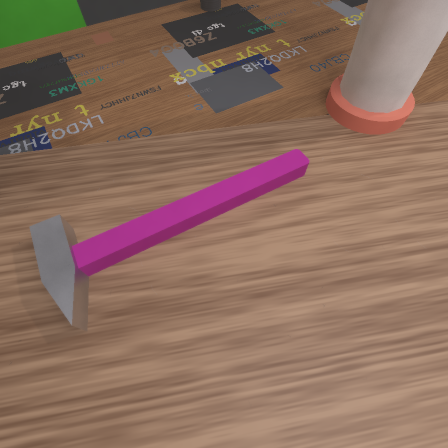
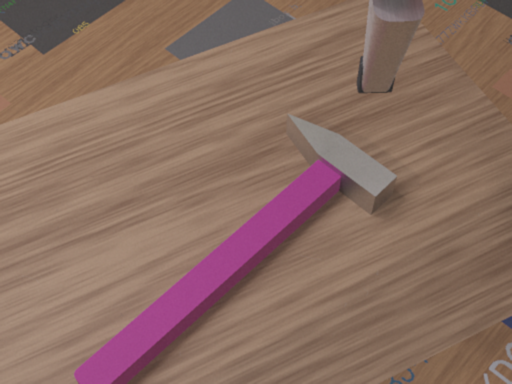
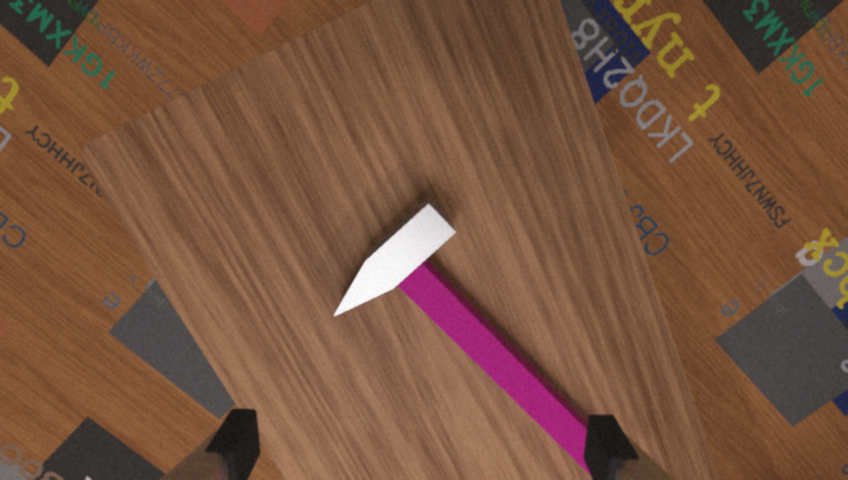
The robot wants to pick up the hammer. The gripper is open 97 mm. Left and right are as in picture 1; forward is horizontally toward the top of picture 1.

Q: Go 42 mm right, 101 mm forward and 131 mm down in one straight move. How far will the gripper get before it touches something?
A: All the way
